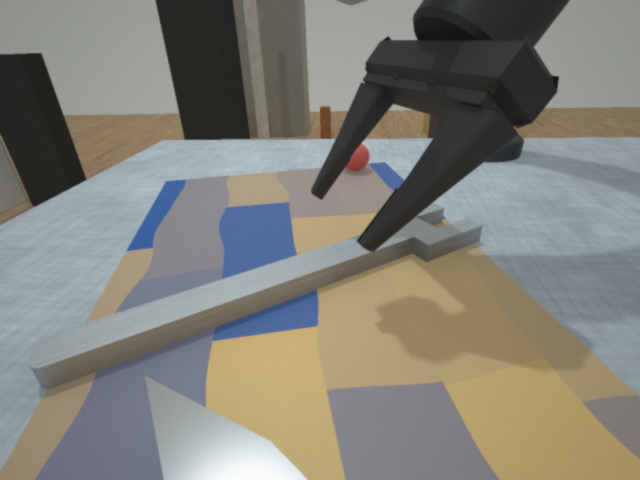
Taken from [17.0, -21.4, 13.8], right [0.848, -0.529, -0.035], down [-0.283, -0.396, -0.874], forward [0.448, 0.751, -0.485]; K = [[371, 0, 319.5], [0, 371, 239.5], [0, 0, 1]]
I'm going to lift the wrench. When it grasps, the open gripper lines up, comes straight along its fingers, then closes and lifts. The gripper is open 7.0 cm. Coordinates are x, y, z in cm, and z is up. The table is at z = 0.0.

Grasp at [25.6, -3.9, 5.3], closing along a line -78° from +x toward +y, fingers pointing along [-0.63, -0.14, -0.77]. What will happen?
The fingers miss it, and close on air.
